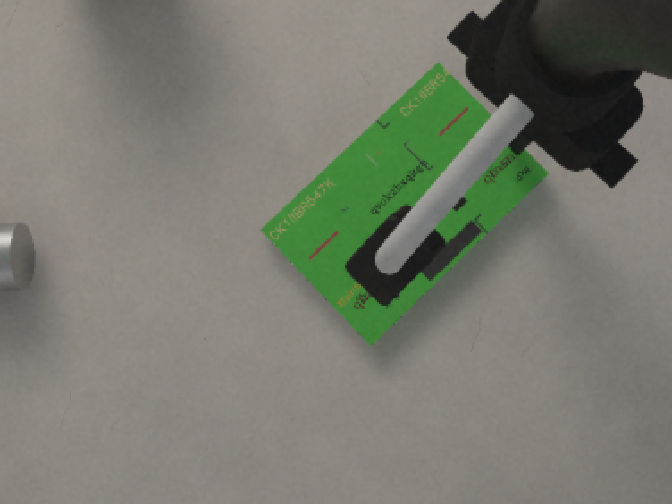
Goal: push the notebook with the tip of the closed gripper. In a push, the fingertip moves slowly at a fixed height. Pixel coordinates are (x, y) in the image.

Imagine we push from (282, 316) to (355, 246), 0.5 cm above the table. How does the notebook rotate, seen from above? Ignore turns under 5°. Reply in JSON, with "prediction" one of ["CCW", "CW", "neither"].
{"prediction": "neither"}
